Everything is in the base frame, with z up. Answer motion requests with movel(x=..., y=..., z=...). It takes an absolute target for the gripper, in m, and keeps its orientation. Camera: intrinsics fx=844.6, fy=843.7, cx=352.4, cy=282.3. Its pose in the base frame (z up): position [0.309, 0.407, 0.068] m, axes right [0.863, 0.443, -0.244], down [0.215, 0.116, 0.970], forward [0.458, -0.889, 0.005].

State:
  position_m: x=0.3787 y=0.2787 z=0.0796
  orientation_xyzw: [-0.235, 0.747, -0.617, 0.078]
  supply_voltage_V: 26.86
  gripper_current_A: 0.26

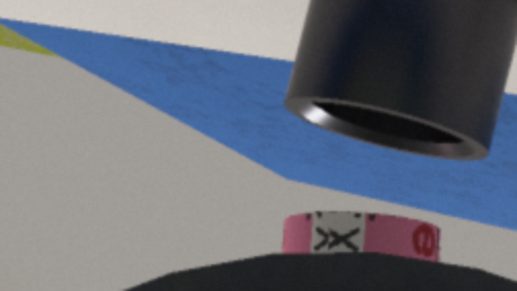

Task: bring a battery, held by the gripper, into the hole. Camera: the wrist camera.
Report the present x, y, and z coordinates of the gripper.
x=0.3787 y=0.2787 z=0.0796
